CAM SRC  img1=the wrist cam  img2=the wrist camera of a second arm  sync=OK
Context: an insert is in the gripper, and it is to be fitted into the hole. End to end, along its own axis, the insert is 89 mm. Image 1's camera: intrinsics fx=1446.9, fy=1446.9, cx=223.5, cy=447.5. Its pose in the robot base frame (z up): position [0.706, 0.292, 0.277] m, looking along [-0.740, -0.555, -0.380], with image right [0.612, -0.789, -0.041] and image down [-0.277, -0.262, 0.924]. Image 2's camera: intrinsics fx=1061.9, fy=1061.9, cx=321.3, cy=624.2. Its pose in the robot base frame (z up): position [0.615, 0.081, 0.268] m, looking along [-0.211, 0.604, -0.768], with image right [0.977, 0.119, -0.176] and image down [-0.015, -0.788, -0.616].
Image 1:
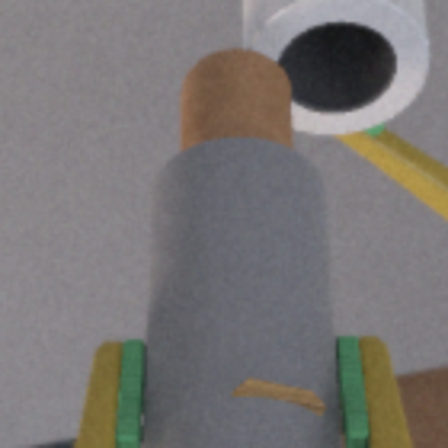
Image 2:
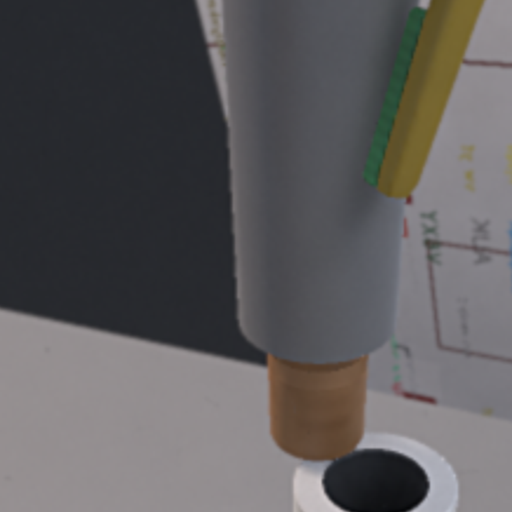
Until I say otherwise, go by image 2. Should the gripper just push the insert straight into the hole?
Not yet. Move the insert 9 mm to the right and 10 mm toward the viewer. Then slide it straight in.
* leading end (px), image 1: x=236, y=88
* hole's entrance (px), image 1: x=336, y=69
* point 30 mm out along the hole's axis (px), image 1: x=349, y=247
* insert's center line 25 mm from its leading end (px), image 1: x=238, y=235
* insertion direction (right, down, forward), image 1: [-0.01, -0.84, 0.55]
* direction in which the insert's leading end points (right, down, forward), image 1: [-0.01, -0.84, 0.55]
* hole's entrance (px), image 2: x=375, y=482
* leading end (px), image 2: x=317, y=432
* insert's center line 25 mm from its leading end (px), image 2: x=318, y=280
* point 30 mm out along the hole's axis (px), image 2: x=387, y=295
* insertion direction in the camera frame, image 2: [-0.01, 0.67, 0.74]
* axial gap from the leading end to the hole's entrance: 1 mm
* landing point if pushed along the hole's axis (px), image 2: x=317, y=438
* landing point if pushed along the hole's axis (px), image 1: x=236, y=82
